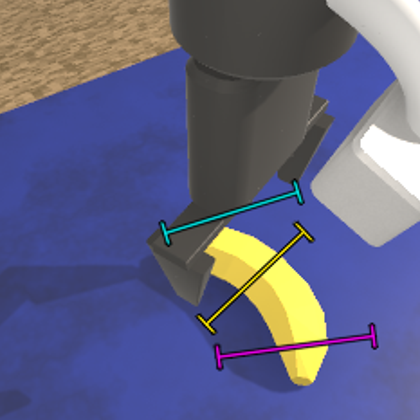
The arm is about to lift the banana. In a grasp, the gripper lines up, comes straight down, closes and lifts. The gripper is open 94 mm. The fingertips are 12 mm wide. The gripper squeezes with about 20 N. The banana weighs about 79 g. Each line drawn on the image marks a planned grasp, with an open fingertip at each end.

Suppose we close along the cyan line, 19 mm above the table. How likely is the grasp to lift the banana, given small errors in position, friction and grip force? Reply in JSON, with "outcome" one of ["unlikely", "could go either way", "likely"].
{"outcome": "unlikely"}
